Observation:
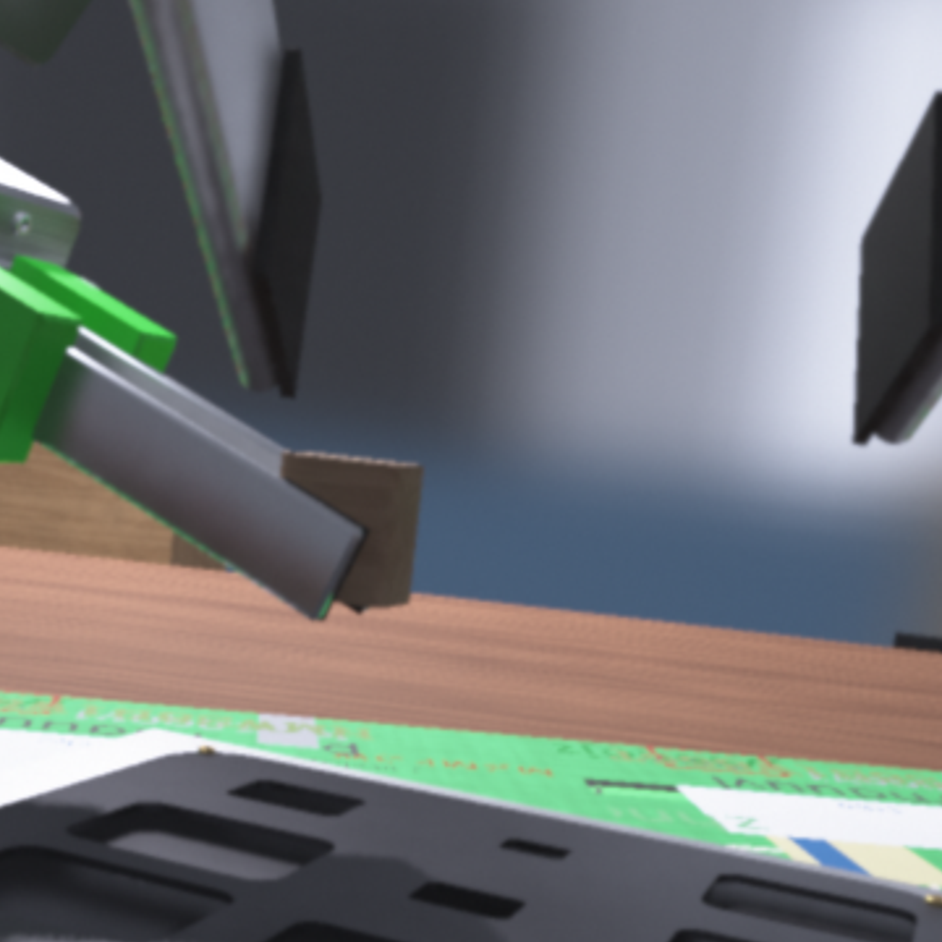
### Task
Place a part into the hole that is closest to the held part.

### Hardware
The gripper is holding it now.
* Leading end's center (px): (339, 597)
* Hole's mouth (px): (296, 797)
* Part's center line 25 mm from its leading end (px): (352, 464)
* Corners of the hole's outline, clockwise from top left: (220, 793), (261, 777), (370, 801), (334, 818)
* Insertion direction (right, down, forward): [-0.10, 0.97, 0.21]
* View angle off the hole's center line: 75°
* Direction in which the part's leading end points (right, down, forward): [-0.10, 0.97, 0.21]
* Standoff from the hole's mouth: 40.8 mm
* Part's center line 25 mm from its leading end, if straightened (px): (352, 464)
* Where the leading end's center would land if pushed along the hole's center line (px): (319, 803)
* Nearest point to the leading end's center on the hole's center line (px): (315, 593)
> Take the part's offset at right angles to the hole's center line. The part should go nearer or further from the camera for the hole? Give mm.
Further, 3.1 mm.
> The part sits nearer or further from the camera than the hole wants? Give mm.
Nearer, 3.1 mm.
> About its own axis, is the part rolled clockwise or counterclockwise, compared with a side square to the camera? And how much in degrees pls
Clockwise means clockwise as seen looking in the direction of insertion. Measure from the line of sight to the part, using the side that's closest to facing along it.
Clockwise, 24°
